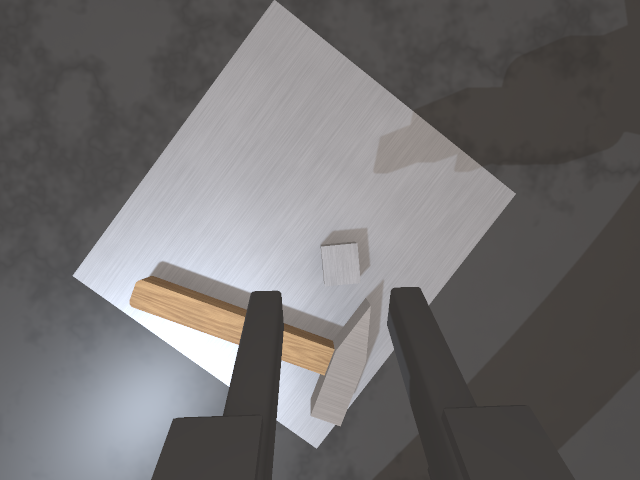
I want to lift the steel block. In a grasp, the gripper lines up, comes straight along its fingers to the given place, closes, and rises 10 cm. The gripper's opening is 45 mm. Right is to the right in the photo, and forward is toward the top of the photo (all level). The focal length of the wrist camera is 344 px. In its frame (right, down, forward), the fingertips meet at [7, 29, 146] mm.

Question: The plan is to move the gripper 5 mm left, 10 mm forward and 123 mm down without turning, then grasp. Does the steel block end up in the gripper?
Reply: No.
